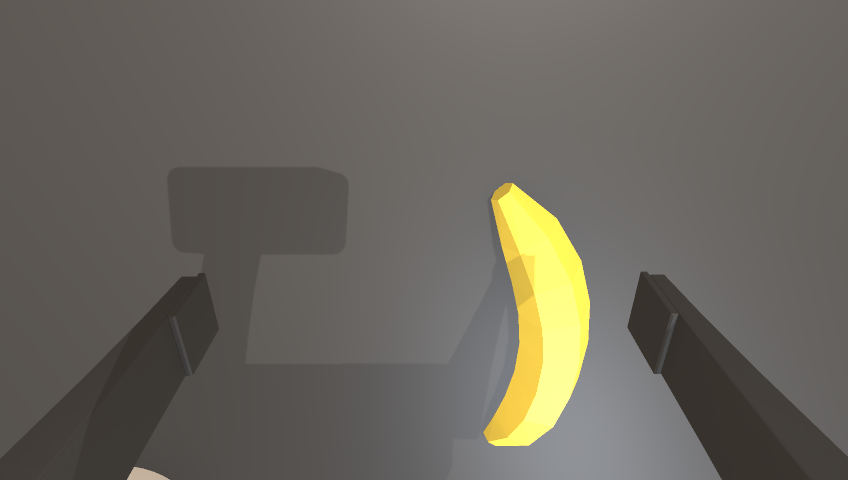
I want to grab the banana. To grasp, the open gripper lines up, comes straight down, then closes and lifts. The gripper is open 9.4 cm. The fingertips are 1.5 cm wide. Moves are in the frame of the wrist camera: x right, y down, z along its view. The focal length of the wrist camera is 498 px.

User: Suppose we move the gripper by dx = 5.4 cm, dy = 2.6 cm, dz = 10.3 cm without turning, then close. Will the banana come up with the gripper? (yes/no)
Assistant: yes
